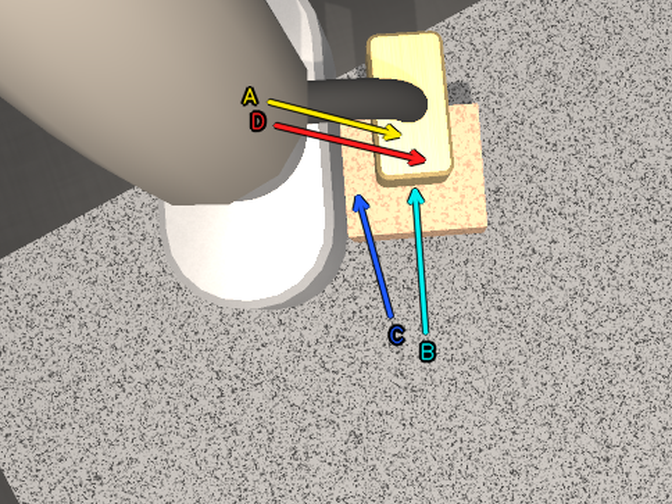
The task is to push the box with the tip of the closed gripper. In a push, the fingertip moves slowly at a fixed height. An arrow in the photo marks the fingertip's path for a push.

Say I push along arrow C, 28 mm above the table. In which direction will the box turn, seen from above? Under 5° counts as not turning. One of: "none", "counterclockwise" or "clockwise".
clockwise
